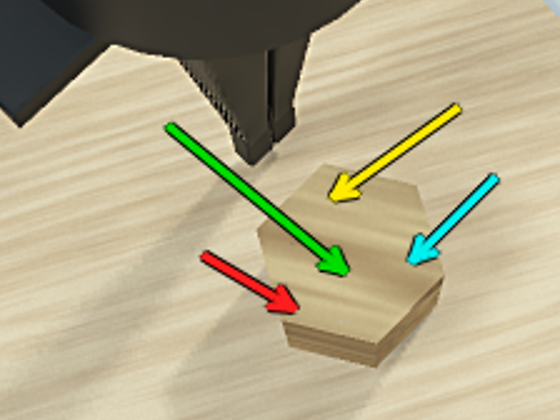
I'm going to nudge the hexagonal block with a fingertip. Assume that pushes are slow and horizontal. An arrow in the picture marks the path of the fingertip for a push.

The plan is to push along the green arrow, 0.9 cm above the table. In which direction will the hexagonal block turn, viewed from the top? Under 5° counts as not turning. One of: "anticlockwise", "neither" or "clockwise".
neither
